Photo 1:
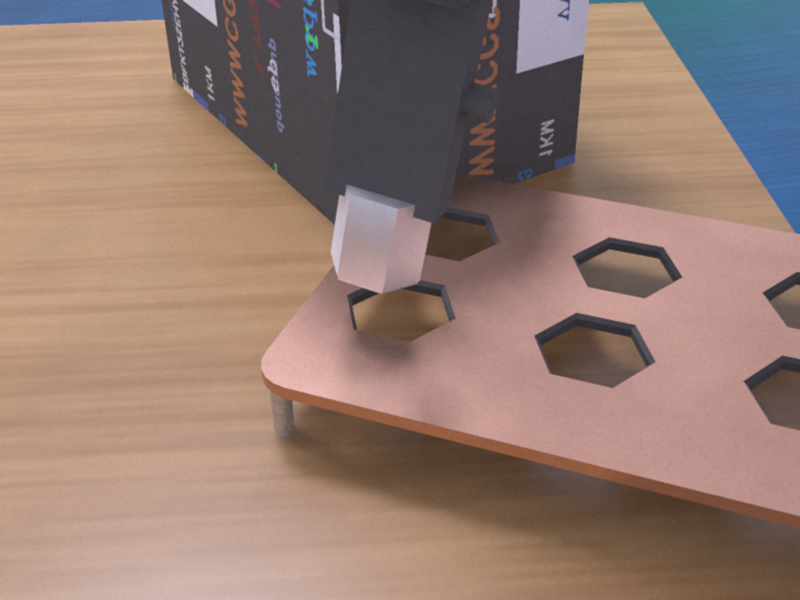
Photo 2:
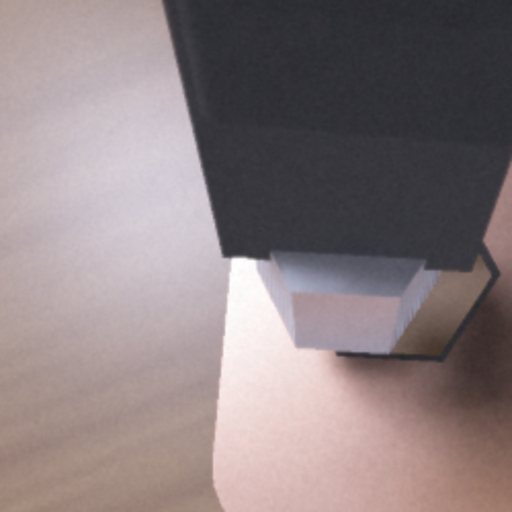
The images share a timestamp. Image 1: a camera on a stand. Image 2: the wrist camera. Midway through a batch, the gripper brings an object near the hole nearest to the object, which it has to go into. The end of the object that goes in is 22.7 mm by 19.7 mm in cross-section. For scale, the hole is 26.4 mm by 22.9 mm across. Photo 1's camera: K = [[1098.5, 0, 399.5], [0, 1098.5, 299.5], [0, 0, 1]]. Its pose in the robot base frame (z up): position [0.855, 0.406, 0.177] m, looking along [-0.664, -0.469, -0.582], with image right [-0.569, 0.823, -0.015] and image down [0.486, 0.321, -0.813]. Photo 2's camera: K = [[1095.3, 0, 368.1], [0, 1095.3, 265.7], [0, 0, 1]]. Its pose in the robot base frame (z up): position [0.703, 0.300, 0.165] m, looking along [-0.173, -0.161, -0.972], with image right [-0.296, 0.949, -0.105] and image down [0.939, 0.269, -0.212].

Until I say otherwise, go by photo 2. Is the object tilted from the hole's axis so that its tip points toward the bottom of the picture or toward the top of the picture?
down
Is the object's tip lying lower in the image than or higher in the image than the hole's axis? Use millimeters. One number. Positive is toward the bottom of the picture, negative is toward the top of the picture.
4
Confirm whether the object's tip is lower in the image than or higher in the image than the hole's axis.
lower
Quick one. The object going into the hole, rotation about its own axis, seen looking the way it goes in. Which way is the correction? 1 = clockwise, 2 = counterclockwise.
1
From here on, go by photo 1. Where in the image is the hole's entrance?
[400, 306]
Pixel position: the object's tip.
[374, 270]
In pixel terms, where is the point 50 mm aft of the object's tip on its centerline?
[409, 68]
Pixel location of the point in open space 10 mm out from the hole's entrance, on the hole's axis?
[399, 272]
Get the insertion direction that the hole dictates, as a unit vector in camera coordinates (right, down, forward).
[0.02, 0.81, 0.58]
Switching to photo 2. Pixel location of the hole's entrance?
[395, 269]
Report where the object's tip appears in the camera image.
[346, 278]
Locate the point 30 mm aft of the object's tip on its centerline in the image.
[352, 175]
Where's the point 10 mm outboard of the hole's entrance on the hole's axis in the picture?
[389, 252]
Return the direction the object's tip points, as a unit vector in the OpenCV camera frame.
[-0.04, 0.36, 0.93]
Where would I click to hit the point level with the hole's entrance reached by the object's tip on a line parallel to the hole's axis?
[357, 296]
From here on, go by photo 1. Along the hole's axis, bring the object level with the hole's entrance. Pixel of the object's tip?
[375, 311]
